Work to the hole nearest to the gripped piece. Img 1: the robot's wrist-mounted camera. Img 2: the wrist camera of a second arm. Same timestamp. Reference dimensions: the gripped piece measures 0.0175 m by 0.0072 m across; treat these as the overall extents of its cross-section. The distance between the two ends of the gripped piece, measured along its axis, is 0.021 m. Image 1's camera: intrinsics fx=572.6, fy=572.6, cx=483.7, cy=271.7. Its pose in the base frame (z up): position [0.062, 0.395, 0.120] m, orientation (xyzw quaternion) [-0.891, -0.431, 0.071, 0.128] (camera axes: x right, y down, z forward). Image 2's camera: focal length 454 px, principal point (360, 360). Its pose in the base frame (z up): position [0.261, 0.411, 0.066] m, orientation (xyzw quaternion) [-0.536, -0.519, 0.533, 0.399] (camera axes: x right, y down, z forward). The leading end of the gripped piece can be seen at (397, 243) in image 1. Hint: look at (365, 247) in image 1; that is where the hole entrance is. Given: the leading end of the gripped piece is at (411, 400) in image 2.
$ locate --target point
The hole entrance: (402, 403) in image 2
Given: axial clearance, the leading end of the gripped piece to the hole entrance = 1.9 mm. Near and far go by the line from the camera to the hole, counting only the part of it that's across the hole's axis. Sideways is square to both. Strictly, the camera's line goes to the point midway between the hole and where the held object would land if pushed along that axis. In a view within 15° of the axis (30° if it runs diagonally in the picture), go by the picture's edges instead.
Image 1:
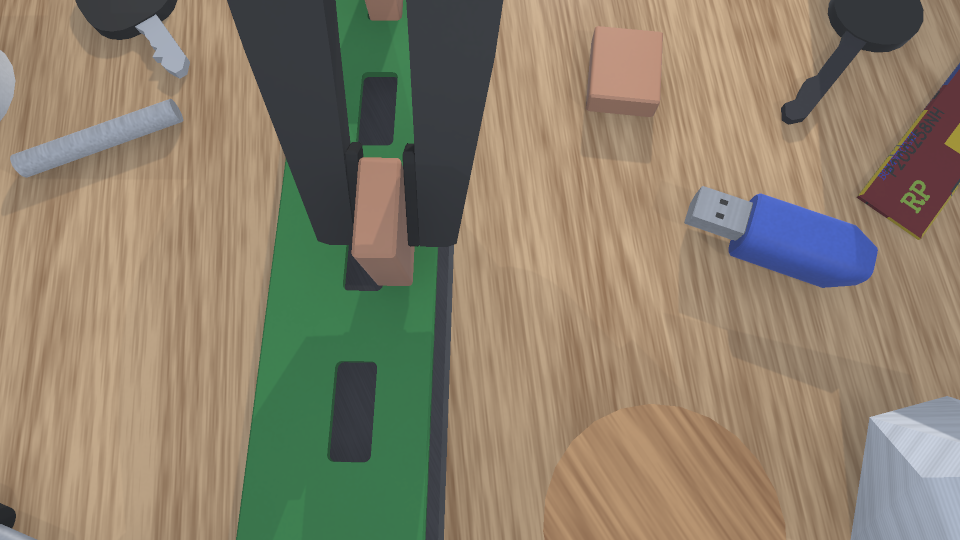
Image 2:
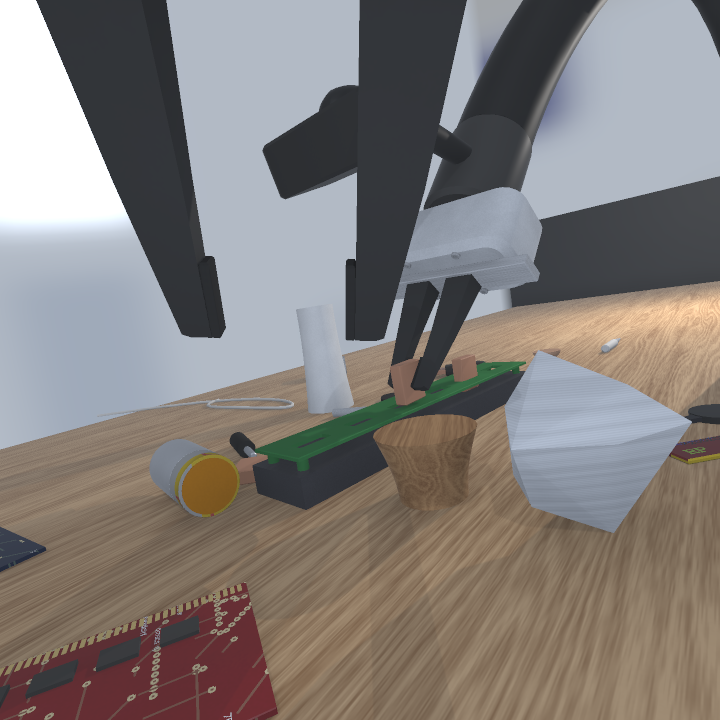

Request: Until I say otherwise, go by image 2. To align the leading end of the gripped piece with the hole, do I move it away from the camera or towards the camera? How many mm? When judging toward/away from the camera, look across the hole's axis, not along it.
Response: 4.3 mm away
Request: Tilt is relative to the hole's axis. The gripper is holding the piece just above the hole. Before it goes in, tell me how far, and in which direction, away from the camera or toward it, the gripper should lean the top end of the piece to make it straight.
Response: 2.1 degrees, away from the camera
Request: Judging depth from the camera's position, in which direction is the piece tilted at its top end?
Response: Toward the camera's position
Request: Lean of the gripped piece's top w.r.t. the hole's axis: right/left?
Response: Left
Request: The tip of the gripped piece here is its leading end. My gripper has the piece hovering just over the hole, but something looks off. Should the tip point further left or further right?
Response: Further left.
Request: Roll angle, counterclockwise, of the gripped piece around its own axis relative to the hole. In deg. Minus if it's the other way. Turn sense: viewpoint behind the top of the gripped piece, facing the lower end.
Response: 0.0
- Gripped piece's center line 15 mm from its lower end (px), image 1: (383, 218)
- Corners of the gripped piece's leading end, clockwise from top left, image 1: (384, 205), (414, 205), (410, 283), (379, 283)
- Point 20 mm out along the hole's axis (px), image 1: (340, 208)
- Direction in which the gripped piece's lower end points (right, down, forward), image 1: [0.01, 0.25, 0.97]
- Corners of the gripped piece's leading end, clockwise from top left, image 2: (397, 405), (416, 396), (424, 396), (406, 405)
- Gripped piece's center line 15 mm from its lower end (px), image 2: (406, 373)
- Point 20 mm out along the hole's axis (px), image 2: (397, 368)
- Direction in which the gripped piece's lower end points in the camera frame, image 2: [0.19, 0.97, 0.15]
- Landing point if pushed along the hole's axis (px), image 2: (411, 404)
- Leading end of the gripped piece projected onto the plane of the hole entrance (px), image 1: (398, 246)
